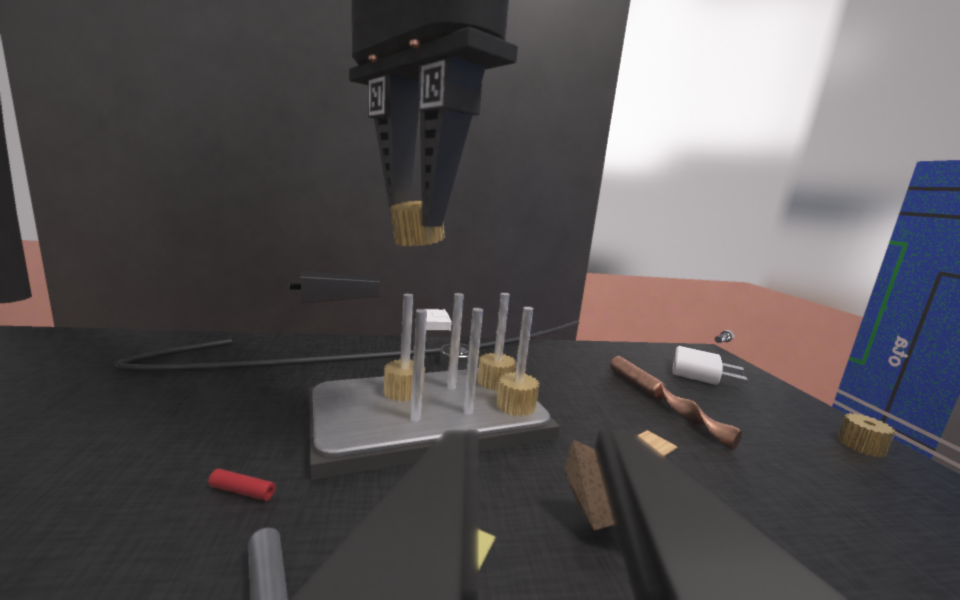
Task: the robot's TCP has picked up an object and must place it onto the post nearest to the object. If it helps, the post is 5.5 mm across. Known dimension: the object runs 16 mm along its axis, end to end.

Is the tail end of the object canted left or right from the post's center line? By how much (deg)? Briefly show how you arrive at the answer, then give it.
Leading end at [420, 239]
10 mm back along its center line: [417, 218]
If it were straight, that would be at [421, 218]
The difference has a component of 3.7 px left
At about 2.15 px/mm, that's 3.7 / 2.15 = 1.7 mm
Its tail end leans asin(1.7 / 10) = 10° that way, so its leading end points right
=> 10 deg left

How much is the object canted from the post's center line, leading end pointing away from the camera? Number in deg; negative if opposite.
7

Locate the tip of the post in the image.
[421, 311]

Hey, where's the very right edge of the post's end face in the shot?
[427, 311]

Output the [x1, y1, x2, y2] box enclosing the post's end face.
[416, 309, 427, 312]

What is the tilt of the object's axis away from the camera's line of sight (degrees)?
76

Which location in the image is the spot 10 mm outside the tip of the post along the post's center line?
[422, 291]

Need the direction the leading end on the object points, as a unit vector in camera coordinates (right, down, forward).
[0.07, 0.92, 0.39]

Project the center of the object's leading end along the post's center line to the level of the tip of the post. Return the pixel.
[416, 311]
